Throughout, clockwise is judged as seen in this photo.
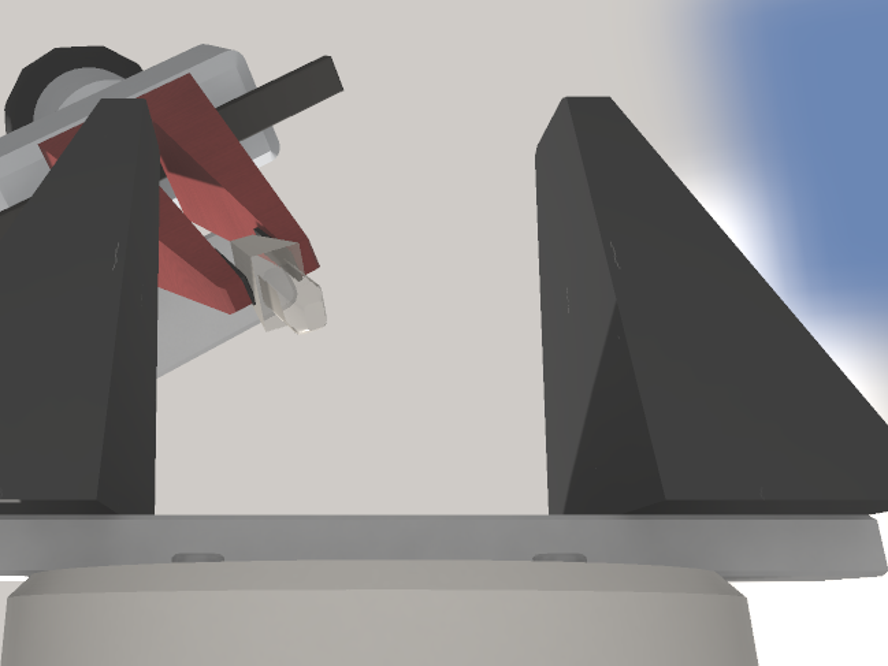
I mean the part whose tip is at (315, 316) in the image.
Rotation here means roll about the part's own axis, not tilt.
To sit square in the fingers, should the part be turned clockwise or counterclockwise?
Counterclockwise
